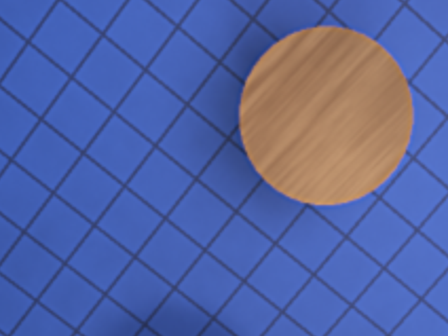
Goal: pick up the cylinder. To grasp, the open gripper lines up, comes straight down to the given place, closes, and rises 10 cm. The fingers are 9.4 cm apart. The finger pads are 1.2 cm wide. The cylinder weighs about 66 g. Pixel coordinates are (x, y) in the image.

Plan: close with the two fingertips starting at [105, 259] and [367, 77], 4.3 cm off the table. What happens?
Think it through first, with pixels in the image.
Way in: a finger hits the cylinder at [393, 97].
Answer: A finger hits the cylinder on the way in.
